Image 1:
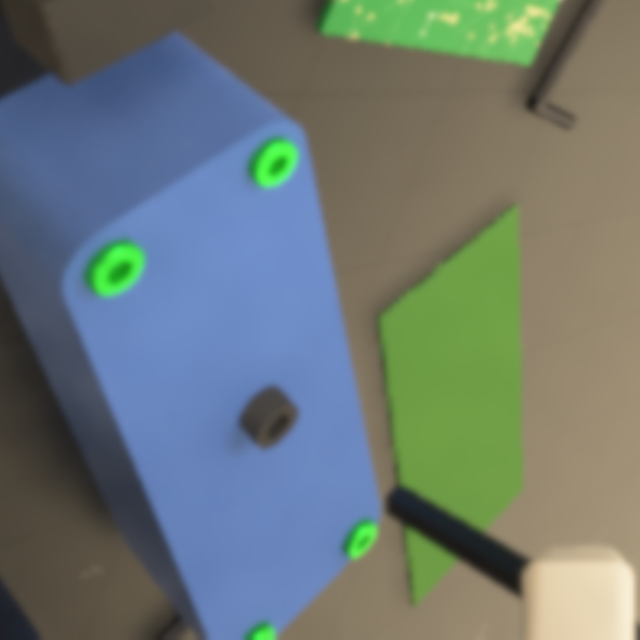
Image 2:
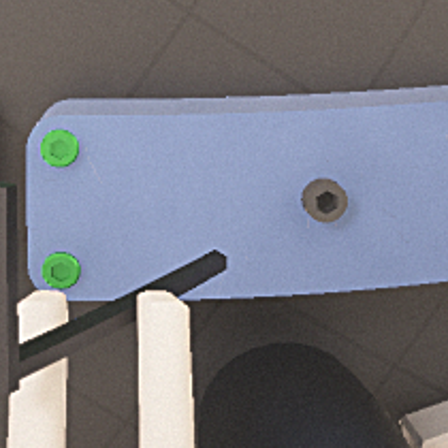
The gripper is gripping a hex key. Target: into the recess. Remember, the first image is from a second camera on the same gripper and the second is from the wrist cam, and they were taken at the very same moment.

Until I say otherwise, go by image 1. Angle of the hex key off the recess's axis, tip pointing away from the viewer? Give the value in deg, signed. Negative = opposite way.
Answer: 26

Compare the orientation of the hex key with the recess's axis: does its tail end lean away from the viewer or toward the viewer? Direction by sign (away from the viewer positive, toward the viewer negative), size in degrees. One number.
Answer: -26

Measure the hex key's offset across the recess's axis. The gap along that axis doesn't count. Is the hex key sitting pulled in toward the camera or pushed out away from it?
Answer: Pulled in toward the camera, 20.1 mm.

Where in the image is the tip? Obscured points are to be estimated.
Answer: (395, 499)

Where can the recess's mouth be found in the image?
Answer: (278, 426)

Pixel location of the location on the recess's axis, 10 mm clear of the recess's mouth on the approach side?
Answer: (322, 472)

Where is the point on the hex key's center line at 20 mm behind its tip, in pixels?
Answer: (505, 566)

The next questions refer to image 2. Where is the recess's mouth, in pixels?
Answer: (327, 202)

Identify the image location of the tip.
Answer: (216, 261)

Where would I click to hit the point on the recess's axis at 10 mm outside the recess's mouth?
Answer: (339, 214)

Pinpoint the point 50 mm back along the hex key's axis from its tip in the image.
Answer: (8, 366)

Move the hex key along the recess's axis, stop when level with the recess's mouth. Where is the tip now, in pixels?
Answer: (200, 217)

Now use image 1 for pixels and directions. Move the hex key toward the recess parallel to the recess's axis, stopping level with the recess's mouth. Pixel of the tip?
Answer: (242, 346)

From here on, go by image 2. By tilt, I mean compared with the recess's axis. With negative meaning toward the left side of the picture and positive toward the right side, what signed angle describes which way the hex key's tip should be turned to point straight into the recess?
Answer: -27°

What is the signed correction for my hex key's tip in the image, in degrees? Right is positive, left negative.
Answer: -27°
